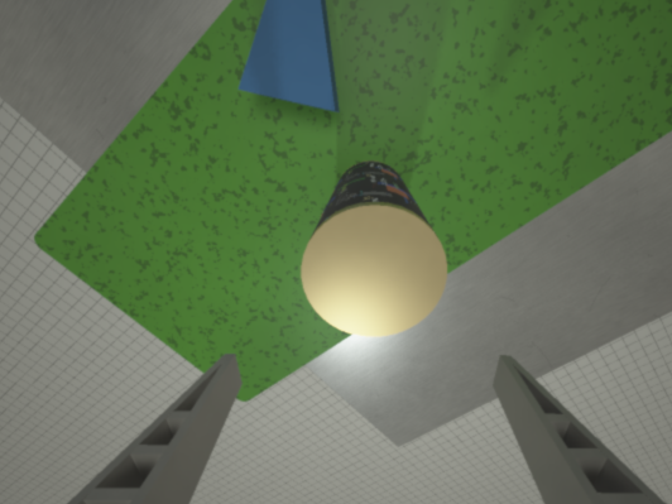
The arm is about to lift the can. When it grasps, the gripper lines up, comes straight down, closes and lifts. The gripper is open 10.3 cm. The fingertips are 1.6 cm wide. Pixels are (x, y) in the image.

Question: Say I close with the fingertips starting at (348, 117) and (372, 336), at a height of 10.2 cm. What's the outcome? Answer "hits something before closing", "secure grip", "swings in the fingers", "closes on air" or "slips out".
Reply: secure grip
